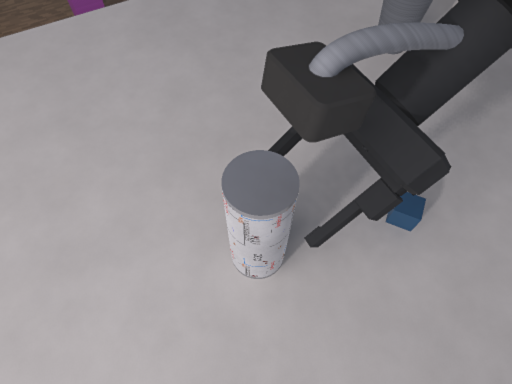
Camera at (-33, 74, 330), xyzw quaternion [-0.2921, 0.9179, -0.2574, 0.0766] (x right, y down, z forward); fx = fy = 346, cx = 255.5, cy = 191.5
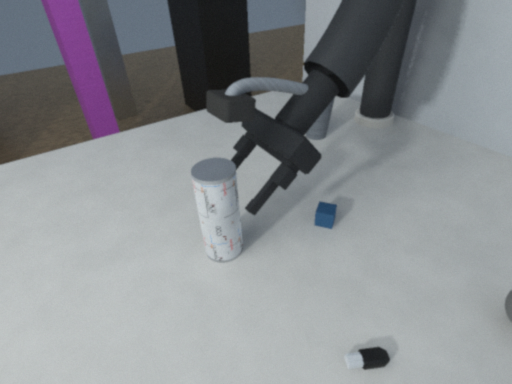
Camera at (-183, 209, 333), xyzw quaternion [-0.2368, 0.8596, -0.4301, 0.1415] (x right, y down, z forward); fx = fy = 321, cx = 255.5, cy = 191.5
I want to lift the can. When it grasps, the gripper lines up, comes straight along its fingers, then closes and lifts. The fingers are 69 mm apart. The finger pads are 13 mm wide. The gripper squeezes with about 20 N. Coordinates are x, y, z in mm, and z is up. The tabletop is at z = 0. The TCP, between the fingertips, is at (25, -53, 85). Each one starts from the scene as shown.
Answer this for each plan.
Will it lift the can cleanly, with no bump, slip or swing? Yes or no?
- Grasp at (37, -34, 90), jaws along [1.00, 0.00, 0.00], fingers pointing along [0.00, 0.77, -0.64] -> Yes
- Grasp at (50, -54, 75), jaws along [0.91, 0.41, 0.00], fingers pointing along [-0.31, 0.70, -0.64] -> No
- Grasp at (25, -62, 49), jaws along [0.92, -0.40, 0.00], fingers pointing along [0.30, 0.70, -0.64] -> No
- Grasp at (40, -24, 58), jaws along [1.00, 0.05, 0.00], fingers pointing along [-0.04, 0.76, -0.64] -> Yes
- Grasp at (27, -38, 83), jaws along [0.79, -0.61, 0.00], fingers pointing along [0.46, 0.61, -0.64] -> Yes
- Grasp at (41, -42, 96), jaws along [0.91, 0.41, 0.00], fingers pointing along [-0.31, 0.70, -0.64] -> Yes
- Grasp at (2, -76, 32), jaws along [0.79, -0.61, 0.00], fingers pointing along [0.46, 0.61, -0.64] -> No
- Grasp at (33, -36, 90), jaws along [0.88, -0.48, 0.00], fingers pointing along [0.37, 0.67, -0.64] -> Yes
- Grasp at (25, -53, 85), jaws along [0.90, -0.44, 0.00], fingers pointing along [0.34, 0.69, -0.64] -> No
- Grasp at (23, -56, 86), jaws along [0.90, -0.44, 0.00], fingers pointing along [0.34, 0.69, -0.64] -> No
